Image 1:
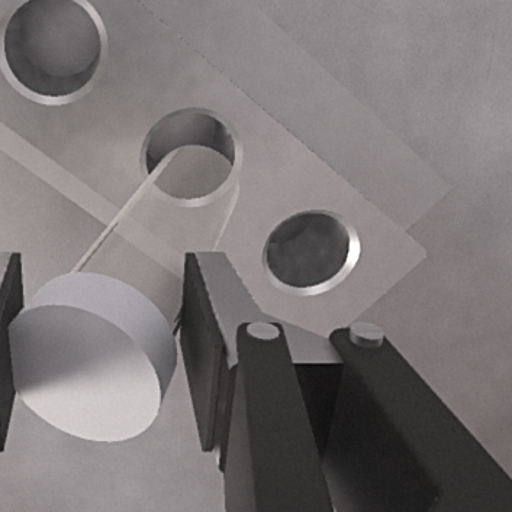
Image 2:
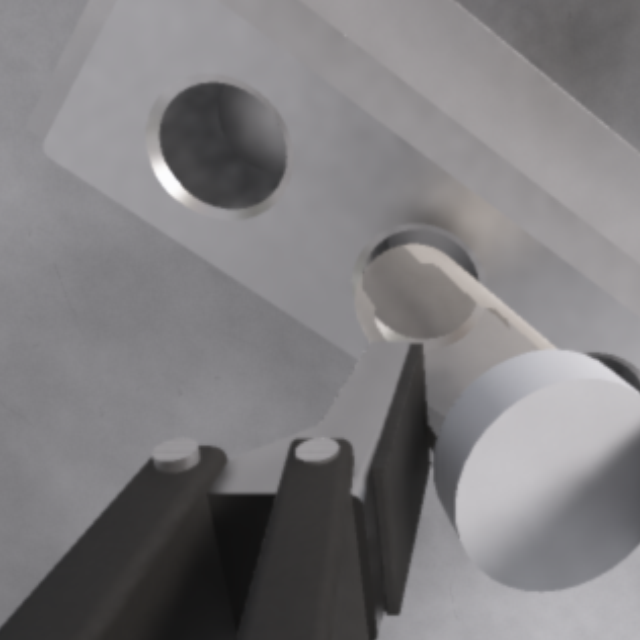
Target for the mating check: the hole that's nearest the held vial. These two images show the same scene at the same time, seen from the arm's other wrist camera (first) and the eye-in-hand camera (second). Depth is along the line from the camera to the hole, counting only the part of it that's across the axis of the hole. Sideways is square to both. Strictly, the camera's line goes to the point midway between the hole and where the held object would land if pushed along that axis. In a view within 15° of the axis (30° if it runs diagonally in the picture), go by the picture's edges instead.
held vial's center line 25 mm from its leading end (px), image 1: (173, 222)
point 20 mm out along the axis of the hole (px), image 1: (200, 180)
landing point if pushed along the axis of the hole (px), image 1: (190, 169)
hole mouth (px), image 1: (191, 159)
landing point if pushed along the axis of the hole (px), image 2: (419, 275)
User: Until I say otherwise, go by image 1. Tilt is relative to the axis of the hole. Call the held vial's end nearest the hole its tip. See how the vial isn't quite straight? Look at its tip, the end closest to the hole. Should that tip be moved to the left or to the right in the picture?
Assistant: Left
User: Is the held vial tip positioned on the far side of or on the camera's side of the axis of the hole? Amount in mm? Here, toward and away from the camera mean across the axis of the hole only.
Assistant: 2.9 mm to the far side
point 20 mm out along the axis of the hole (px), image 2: (407, 323)
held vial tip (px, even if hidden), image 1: (196, 184)
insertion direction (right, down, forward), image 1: [0.00, -0.44, 0.90]
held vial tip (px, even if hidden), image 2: (410, 298)
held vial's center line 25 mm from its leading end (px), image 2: (440, 334)
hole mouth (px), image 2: (419, 289)
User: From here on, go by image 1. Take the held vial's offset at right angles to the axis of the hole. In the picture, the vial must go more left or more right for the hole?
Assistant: More right
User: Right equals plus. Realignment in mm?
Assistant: 1.5 mm
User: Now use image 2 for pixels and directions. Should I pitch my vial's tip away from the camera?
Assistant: No.
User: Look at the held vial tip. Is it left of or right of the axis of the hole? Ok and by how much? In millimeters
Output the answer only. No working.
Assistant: 1.1 mm left
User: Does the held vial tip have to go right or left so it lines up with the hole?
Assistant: right
